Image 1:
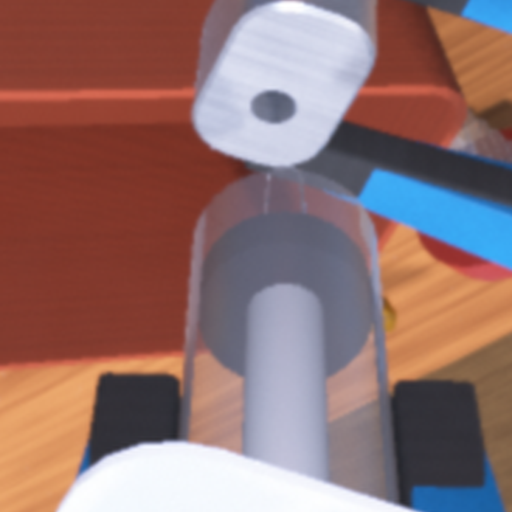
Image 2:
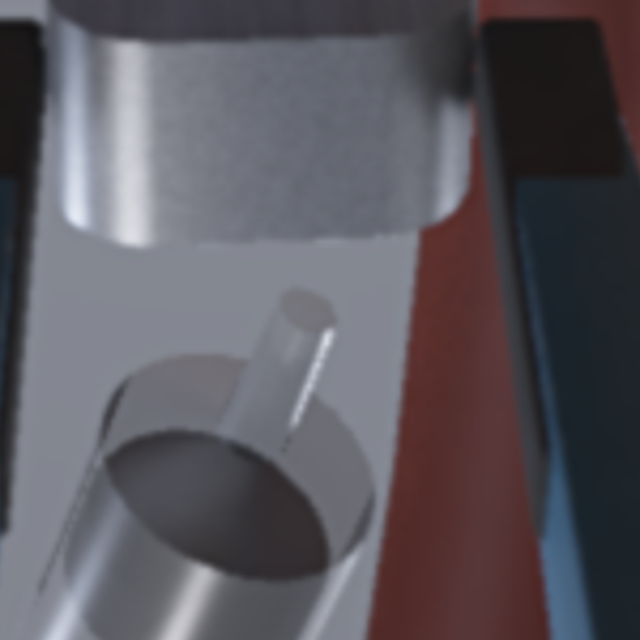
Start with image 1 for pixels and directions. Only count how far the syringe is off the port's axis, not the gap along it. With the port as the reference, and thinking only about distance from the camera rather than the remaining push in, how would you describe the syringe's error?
Further from the camera than the target

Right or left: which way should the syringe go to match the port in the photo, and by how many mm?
Left, 2.0 mm

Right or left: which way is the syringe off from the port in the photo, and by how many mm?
Right, 2.0 mm

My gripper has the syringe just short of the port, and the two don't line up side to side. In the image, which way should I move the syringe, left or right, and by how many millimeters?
Left, 2.0 mm

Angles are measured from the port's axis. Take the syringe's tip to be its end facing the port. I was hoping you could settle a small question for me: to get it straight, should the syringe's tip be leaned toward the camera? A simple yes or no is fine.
Yes

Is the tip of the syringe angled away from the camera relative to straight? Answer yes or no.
yes

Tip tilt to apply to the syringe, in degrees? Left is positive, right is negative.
-2°

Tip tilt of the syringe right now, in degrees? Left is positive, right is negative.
+2°

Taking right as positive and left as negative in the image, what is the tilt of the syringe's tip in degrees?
-2°
